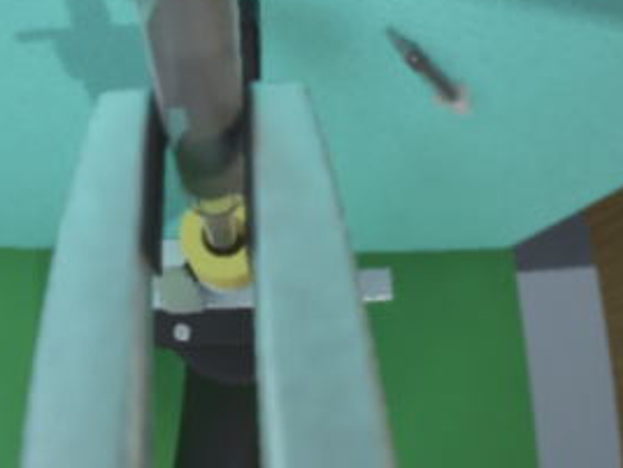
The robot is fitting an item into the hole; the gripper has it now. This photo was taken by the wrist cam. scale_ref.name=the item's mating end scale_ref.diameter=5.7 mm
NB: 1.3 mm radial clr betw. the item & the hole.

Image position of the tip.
(221, 235)
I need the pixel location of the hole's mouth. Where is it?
(223, 234)
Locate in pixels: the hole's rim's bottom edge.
(223, 257)
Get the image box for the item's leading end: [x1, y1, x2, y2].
[208, 223, 235, 248]
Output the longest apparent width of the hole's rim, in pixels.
46 px
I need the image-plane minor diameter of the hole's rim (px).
45 px
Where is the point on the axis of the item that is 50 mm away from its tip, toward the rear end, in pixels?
(190, 32)
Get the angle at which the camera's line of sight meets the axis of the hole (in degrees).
12°
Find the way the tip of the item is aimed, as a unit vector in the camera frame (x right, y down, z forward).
[-0.06, 0.53, 0.84]
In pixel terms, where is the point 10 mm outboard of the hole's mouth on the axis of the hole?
(221, 222)
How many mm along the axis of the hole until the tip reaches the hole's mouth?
Unclear from nearly end-on: roughly 0 to 13 mm. A side view would help.
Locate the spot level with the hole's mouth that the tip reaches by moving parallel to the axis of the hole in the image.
(224, 246)
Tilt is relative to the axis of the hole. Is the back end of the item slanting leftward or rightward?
It slants leftward.
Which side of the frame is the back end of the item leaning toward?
Left
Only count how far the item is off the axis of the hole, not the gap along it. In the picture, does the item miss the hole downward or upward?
It misses downward in the picture.
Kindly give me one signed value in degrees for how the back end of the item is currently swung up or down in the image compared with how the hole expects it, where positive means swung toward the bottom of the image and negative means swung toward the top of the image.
-11°
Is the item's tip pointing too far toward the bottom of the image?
Yes
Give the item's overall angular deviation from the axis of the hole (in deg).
11°
